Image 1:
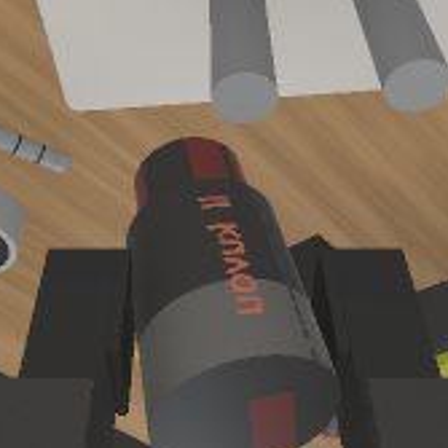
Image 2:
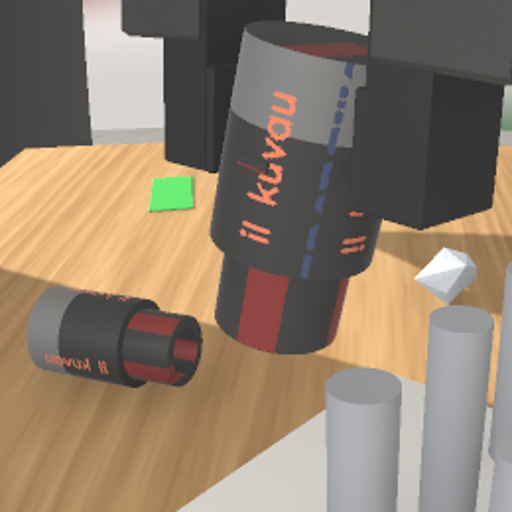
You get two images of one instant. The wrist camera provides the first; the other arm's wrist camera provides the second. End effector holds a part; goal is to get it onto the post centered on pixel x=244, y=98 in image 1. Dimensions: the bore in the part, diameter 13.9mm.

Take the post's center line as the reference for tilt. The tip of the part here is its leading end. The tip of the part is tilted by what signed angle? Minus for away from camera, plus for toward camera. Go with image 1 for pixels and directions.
-5°
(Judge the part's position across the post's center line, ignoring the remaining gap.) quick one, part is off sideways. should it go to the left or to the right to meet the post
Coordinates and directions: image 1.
to the right
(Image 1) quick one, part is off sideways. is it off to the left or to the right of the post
to the left
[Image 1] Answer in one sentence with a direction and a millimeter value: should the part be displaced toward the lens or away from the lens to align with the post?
It should be displaced 9 mm toward the lens.
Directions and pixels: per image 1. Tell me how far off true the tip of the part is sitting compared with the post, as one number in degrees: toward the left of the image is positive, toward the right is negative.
10°
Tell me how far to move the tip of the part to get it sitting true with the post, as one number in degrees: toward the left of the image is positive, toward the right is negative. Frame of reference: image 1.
-10°
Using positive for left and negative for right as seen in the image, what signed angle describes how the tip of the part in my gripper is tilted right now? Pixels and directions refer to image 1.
10°
